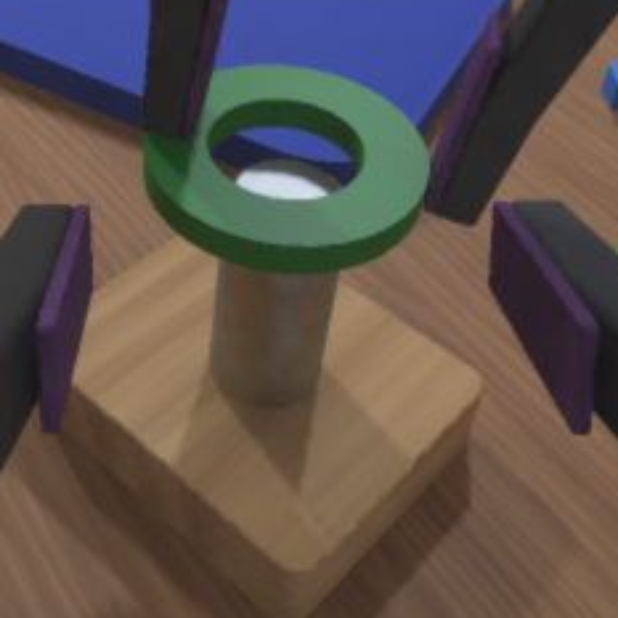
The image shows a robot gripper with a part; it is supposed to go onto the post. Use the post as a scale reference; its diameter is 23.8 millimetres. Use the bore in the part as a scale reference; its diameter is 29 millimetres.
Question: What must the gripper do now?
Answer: It's lined up and straight, so slide it straight on.

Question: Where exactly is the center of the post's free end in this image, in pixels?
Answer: (288, 193)

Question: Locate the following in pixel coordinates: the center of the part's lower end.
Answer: (281, 174)

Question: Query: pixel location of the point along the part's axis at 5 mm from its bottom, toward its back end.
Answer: (284, 154)

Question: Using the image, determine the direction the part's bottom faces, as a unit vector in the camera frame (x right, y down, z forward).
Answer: [-0.04, 0.81, 0.59]

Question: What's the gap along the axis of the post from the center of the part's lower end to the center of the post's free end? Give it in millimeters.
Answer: 3 mm

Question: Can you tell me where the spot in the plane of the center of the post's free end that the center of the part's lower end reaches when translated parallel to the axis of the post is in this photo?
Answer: (280, 188)
